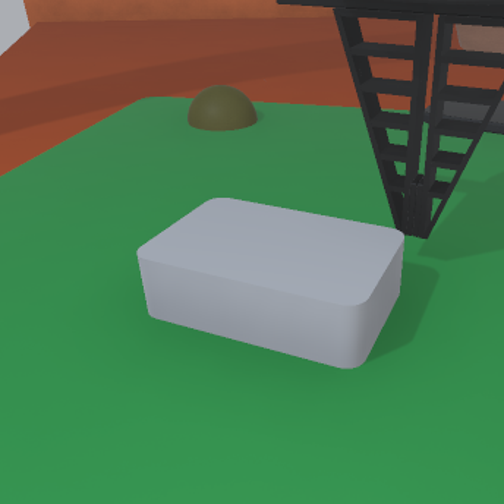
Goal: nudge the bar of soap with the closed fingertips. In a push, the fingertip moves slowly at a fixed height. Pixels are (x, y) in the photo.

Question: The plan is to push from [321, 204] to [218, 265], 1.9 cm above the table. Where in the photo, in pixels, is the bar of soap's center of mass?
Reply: [277, 271]

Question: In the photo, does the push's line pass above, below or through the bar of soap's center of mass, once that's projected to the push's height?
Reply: Above it

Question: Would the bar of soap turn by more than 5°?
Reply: Yes.
